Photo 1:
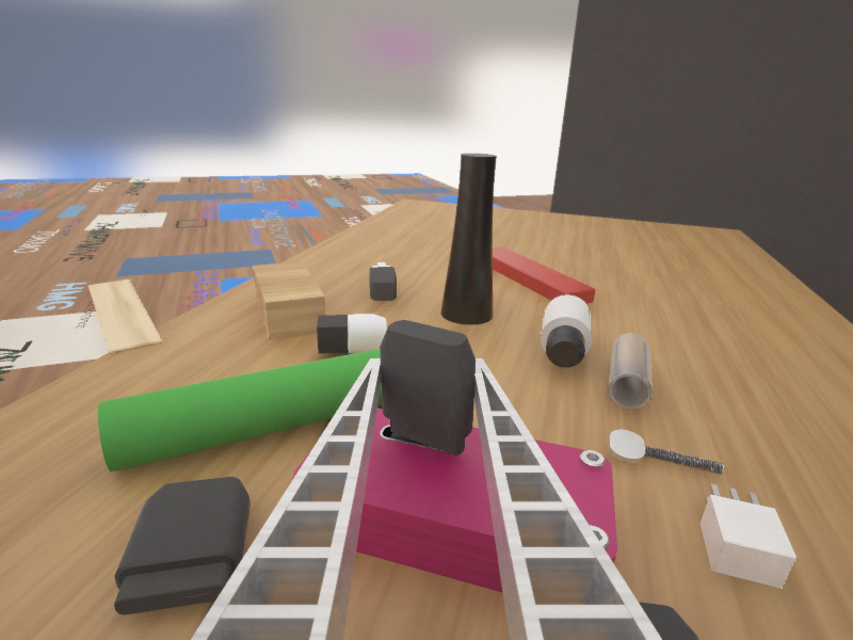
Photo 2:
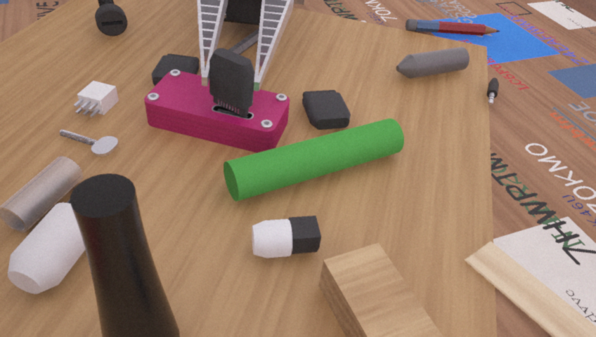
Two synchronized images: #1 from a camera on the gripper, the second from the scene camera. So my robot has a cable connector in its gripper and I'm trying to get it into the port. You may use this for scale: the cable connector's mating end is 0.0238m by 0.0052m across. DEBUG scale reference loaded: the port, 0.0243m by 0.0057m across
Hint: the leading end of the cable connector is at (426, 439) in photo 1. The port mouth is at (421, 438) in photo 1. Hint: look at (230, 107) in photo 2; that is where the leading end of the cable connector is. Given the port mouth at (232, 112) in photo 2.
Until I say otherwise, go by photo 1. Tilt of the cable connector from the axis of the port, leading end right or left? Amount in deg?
Right, 2°
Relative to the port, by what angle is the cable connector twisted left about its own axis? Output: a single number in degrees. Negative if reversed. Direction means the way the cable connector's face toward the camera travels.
14
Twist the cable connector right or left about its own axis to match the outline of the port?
Right
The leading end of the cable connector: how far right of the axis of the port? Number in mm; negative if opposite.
1
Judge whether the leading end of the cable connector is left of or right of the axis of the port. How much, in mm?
Right, 1 mm
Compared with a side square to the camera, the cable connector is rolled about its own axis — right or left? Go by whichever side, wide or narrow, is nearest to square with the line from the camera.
Left
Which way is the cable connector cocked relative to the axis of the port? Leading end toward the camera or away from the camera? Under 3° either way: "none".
none
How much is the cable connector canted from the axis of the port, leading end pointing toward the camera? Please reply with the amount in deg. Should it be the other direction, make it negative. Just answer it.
0
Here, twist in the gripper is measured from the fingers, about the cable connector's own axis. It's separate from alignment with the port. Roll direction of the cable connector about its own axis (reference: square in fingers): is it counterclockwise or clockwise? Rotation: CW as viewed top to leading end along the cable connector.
Clockwise
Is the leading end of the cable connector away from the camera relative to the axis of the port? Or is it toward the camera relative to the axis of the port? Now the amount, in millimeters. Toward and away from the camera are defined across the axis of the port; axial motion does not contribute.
Toward, 2 mm
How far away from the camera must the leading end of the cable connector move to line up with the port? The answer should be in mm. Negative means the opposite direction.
2
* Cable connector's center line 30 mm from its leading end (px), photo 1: (426, 348)
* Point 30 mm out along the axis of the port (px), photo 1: (425, 349)
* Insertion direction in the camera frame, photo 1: [-0.04, 0.91, 0.41]
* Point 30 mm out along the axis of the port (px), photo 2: (232, 68)
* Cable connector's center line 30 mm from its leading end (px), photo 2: (232, 63)
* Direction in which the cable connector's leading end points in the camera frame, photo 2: [-0.12, 0.73, 0.68]
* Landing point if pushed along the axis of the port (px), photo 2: (230, 109)
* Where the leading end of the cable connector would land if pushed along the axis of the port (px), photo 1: (426, 443)
